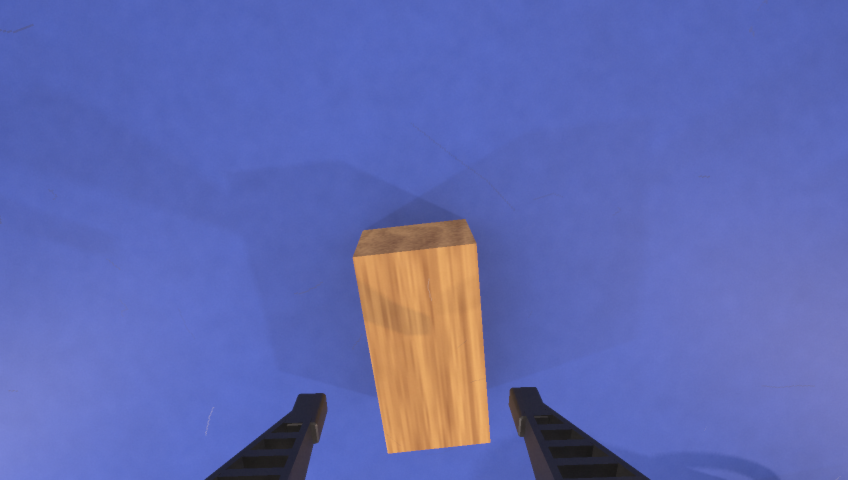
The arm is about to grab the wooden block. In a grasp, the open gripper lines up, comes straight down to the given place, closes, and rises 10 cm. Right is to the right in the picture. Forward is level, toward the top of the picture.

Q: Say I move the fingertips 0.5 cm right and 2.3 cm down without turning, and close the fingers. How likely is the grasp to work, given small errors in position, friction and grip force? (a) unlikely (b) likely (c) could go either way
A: c
